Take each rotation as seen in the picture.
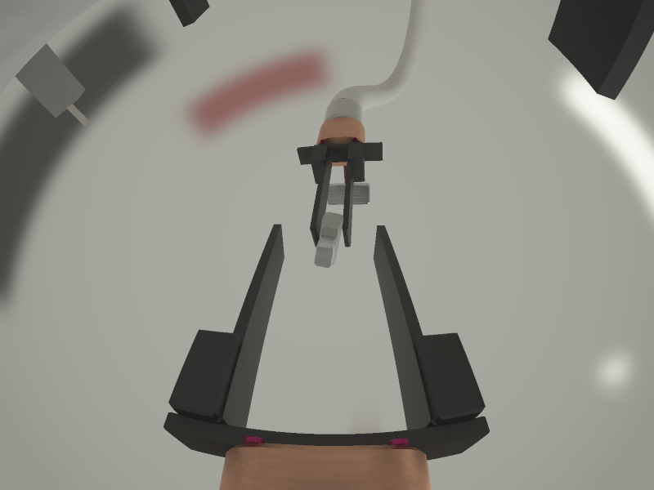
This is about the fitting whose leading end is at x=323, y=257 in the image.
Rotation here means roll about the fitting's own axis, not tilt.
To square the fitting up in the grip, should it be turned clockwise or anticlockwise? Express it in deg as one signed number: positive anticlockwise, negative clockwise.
+13
